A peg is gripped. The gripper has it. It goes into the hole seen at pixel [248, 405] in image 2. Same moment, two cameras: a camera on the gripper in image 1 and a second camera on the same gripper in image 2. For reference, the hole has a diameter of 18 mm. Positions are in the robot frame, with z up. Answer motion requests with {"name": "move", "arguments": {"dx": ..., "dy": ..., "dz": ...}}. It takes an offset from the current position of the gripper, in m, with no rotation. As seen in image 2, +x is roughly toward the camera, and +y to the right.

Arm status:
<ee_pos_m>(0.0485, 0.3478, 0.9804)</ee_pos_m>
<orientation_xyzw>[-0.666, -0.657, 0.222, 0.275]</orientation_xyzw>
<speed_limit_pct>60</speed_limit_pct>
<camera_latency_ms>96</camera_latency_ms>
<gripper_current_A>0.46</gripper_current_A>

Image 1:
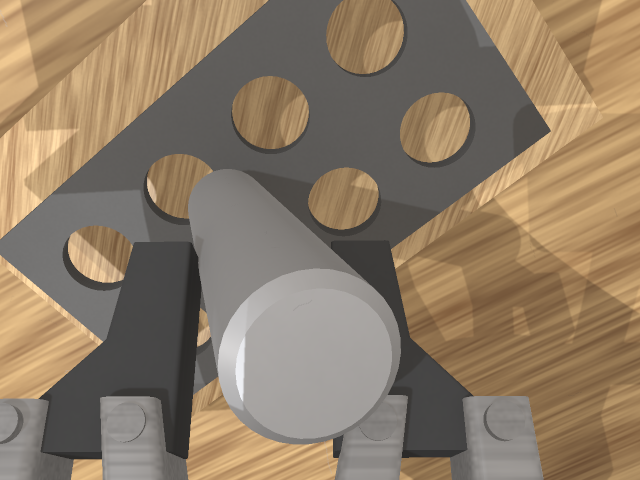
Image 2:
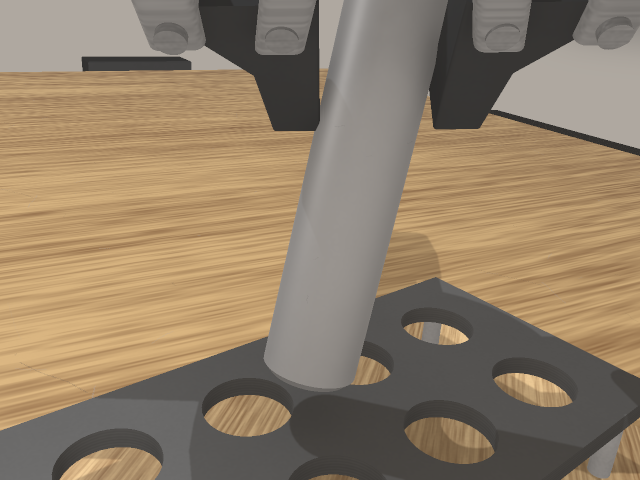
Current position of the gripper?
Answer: (0.0485, 0.3478, 0.9804)
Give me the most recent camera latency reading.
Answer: 96 ms
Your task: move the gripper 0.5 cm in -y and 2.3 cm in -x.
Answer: {"name": "move", "arguments": {"dx": -0.0230, "dy": -0.0050, "dz": 0.0000}}
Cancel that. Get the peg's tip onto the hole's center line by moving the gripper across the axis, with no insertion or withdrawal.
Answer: {"name": "move", "arguments": {"dx": -0.0016, "dy": -0.0113, "dz": 0.0000}}
